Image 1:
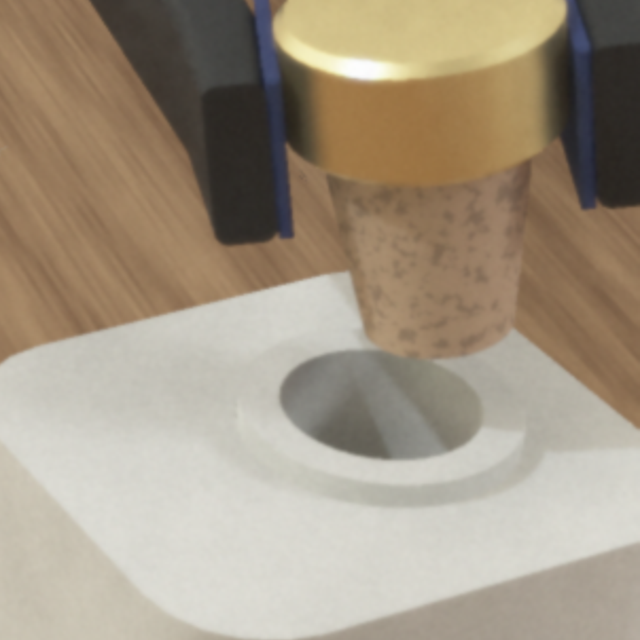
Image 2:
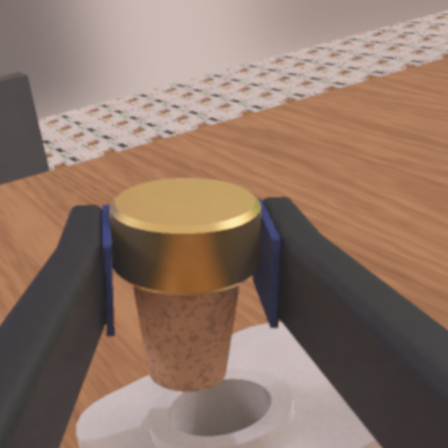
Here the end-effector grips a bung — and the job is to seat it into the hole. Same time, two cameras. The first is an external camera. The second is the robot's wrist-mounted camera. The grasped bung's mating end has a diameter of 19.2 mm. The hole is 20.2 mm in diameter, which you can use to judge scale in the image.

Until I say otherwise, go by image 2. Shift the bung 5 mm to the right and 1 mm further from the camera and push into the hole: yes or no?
No. Tilt the bung's top 9.4° to the left and 2.2° further from the camera, pivoting on its bottom. Then make that move, and guide it straight in.
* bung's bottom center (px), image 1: (438,321)
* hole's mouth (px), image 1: (381,403)
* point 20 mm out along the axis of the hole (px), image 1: (402,231)
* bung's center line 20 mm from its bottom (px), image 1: (426,141)
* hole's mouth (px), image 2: (219,406)
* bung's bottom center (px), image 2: (187,371)
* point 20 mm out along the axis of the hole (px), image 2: (201,312)
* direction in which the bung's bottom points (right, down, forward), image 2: [0.02, 0.96, 0.29]
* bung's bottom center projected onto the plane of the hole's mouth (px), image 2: (196,413)
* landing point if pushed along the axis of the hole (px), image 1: (427,399)

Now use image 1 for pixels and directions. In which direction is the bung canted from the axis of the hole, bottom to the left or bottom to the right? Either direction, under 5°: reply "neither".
right

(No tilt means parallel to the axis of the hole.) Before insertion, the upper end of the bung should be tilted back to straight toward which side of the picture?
Right
